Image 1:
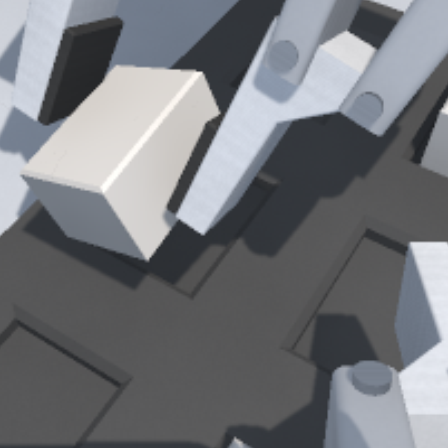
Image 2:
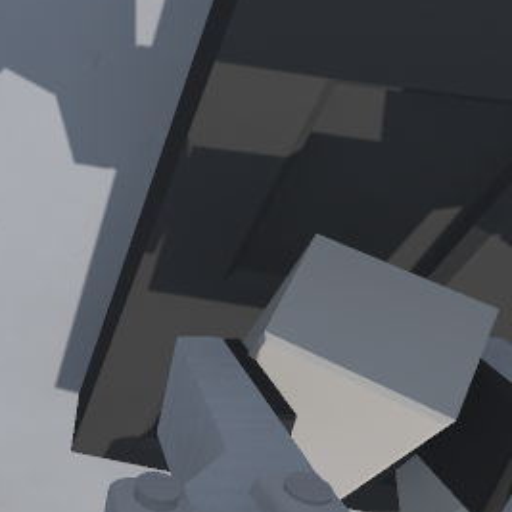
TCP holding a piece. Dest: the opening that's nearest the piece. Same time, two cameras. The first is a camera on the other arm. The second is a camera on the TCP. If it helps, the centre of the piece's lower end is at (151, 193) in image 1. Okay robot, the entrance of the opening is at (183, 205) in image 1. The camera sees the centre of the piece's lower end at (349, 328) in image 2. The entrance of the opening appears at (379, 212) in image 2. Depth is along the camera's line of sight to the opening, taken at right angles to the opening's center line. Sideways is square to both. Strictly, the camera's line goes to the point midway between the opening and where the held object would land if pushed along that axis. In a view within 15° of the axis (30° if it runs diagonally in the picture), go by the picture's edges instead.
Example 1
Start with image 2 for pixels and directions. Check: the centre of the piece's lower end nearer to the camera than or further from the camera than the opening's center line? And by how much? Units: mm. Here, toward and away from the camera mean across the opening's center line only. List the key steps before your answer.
Image 2: leading end at (349, 328), opening at (379, 212)
Image 1: leading end at (151, 193), opening at (183, 205)
Let g be the gap along the axis, d the offset away from image 2's camera, and s the offset to the right in image 2
s ≈ -5.6 mm
In image 2 it looks 16.9 mm out along the axis: 0.71 g + 0.7 d + 0.02 s = 16.9
In image 1 it looks 3.0 mm out along the axis: 0.64 g - 0.76 d - 0.1 s = 3.0
Solving: g = 14.8 mm, d = 9.3 mm
=> 9.3 mm further
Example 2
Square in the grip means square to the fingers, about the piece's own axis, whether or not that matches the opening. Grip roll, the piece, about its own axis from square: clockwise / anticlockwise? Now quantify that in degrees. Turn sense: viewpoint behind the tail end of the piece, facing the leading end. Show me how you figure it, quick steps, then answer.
Across its leading end, its midline runs from (278, 297) to (424, 362)
Square in the fingers, that would run from (280, 295) to (421, 364)
So it's rolled about 3° anticlockwise
=> 3° anticlockwise
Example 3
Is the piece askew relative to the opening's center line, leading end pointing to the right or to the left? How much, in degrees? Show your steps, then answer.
Leading end at (349, 328)
20 mm back along its center line: (301, 428)
If it were straight, that would be at (359, 439)
The difference has a component of 55.8 px to the left
At about 7.95 px/mm, that's 55.8 / 7.95 = 7.0 mm
Its tail end leans asin(7.0 / 20) = 20° that way, so its leading end points to the right
=> 20° right
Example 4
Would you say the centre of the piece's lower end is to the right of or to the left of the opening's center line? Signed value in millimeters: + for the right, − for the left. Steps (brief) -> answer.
Leading end at (349, 328), opening at (379, 212)
Gap along the axis ≈ 14.8 mm
Pushed straight in, it lands at (343, 258)
Its miss has a component of 41.0 px to the left
Scale that way ≈ 7.39 px/mm
Offset = 41.0 / 7.39 = 5.5 mm
=> -5.5
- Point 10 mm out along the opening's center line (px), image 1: (181, 177)
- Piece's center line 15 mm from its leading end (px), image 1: (121, 141)
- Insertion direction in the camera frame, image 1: [0.00, 0.56, 0.83]
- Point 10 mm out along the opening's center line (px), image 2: (385, 260)
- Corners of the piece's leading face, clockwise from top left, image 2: (321, 235), (490, 305), (372, 406), (244, 346)
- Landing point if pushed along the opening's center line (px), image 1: (156, 234)
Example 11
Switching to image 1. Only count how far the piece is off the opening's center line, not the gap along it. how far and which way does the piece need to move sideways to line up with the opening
7.0 mm right
